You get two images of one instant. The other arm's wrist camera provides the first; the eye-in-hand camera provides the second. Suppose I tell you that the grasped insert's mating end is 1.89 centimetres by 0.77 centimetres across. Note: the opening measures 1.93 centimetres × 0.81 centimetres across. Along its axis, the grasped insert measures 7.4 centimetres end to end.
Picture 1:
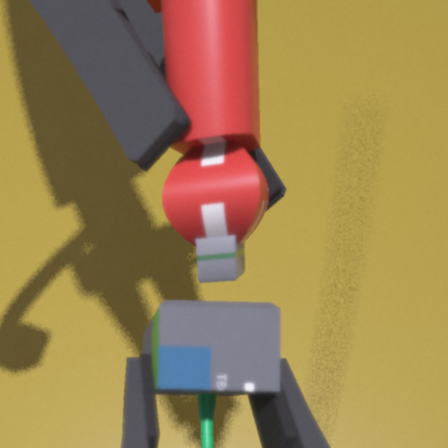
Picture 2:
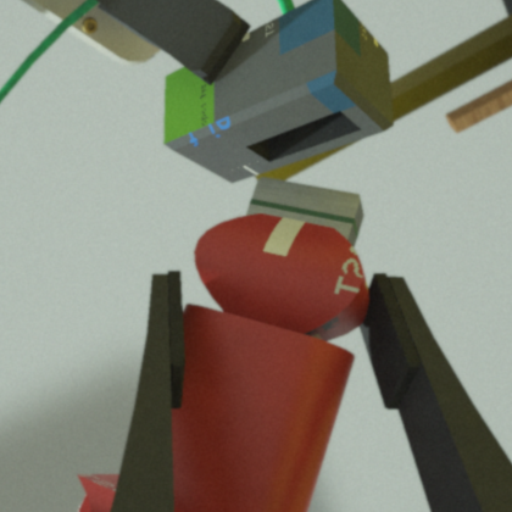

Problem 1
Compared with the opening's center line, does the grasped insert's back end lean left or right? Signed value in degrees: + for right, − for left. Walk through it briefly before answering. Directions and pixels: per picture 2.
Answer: Tip at (312, 193)
50 mm back along its center line: (225, 458)
If it were straight, that would be at (323, 477)
The difference has a component of 97.9 px left
At about 6.01 px/mm, that's 97.9 / 6.01 = 16.3 mm
Its back end leans asin(16.3 / 50) = 19° that way, so its tip points right
Answer: -19
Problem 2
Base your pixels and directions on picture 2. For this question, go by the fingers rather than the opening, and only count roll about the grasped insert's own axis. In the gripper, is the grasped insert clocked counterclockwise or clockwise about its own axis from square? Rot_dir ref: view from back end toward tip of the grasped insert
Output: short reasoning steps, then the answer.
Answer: Across its tip, its midline runs from (266, 184) to (361, 202)
Square in the fingers, that would run from (265, 177) to (358, 209)
So it's rolled about 25° counterclockwise
Answer: Counterclockwise
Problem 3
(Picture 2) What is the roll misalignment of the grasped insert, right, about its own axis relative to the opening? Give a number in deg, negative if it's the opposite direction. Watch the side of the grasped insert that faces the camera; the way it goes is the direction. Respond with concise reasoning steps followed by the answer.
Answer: Across its tip, its midline runs from (266, 184) to (361, 202)
Matched to the opening, that would run from (272, 192) to (356, 194)
So it's rolled about 21° right
Answer: 21
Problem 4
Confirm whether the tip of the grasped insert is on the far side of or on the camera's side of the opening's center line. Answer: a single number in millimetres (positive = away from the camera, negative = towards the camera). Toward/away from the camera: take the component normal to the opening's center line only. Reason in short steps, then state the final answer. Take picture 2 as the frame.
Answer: Picture 2: tip at (312, 193), opening at (301, 138)
Picture 1: tip at (223, 277), opening at (207, 320)
Let g be the gap along the axis, d the offset away from picture 2's camera, and s the offset to the right in picture 2
s ≈ 1.5 mm
In picture 2 it looks 9.8 mm out along the axis: 0.88 g + 0.48 d = 9.8
In picture 1 it looks 3.2 mm across the axis (right is positive): 0.95 d + 0.3 s = 3.2
Solving: g = 9.6 mm, d = 2.9 mm
Answer: 2.9
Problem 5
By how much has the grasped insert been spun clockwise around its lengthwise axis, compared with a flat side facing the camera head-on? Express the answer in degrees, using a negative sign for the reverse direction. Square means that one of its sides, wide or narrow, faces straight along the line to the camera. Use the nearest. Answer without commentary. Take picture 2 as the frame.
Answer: -16
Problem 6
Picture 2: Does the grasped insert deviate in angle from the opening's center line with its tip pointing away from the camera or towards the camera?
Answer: Towards
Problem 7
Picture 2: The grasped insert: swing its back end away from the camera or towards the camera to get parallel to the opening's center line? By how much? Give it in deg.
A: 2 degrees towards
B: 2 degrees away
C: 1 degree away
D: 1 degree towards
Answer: A
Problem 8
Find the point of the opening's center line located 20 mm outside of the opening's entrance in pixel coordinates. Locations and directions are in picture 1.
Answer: (208, 230)
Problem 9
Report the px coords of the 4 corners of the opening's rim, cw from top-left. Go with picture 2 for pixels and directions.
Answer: (245, 146), (340, 110), (361, 129), (269, 162)
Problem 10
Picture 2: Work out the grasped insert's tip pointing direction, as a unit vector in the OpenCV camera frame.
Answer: [0.33, -0.94, 0.12]
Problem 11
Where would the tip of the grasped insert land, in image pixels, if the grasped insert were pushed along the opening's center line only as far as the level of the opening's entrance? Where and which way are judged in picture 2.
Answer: (310, 145)
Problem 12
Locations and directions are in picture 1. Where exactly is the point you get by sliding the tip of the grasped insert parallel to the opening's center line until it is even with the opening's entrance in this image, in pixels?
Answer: (222, 320)
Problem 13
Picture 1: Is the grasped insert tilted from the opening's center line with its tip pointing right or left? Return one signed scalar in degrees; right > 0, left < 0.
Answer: 3
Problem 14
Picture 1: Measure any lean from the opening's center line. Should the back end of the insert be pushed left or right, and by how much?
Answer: Right, 3°
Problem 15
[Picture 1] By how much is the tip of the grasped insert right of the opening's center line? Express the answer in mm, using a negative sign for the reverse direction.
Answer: 3.2
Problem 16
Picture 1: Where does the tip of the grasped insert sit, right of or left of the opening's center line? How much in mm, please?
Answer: Right, 3.2 mm
